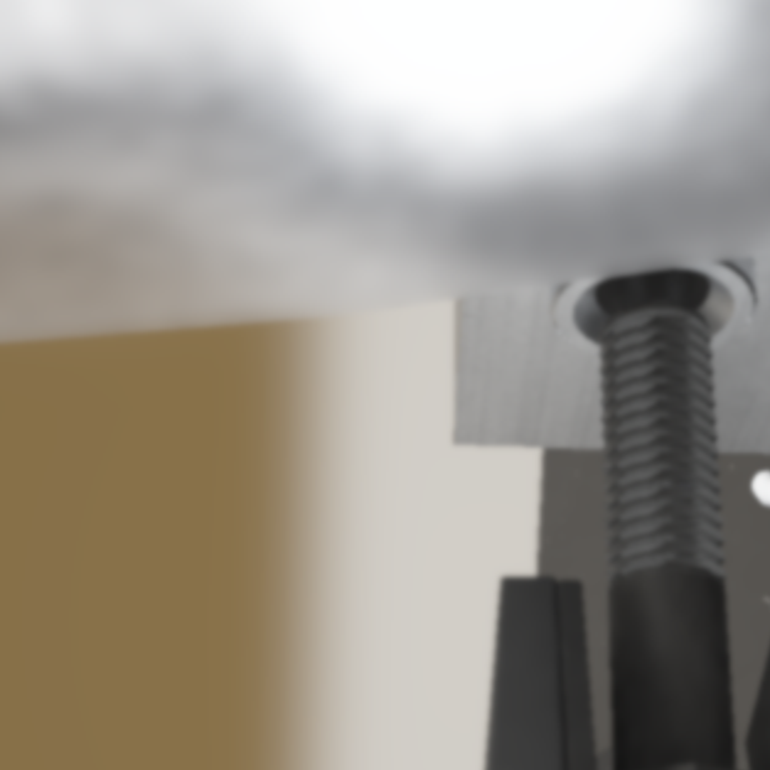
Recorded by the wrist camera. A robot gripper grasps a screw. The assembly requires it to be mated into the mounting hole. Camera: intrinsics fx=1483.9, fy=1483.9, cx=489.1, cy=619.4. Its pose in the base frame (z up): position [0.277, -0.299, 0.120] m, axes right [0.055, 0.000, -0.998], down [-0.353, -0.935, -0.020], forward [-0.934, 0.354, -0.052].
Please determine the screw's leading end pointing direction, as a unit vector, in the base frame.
[0.00, 1.00, 0.00]
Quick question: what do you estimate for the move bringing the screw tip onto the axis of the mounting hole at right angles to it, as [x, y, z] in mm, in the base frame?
[0.1, 0.0, 0.1]
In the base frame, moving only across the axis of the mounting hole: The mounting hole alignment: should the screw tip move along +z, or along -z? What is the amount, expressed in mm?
0.1 mm +z
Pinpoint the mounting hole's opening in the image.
(653, 312)
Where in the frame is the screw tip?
(654, 330)
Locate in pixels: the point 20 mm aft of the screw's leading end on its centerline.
(663, 538)
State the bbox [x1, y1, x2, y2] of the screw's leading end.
[599, 299, 709, 358]
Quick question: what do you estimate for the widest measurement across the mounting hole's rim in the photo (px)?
117
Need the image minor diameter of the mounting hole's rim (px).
63
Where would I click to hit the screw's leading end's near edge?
(653, 300)
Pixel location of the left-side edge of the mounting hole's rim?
(595, 316)
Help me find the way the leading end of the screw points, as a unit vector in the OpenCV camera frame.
[0.00, -0.94, 0.35]
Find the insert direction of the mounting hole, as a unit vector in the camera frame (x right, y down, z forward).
[0.00, -0.94, 0.35]
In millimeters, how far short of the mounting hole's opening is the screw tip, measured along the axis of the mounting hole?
1.8 mm
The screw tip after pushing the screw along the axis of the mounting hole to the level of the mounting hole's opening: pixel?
(653, 312)
